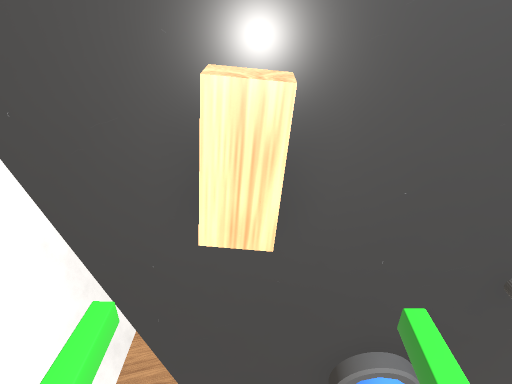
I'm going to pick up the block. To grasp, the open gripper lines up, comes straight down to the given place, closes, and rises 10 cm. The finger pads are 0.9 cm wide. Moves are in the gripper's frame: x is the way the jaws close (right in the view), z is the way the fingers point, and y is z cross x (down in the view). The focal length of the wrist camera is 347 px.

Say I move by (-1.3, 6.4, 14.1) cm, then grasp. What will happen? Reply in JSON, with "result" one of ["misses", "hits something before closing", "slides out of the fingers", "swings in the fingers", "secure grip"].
{"result": "secure grip"}

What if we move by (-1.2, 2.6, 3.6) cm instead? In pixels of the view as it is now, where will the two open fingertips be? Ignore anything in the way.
(130, 287) and (331, 292)

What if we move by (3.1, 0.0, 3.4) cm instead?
(225, 247) and (449, 251)

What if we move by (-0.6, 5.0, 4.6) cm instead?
(157, 309) and (335, 313)

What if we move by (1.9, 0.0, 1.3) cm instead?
(183, 284) and (440, 289)

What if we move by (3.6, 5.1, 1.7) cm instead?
(236, 365) and (444, 370)

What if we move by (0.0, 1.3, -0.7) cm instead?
(117, 356) and (398, 363)

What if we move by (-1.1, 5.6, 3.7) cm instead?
(144, 332) and (327, 336)

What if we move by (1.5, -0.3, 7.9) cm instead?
(201, 186) and (378, 190)
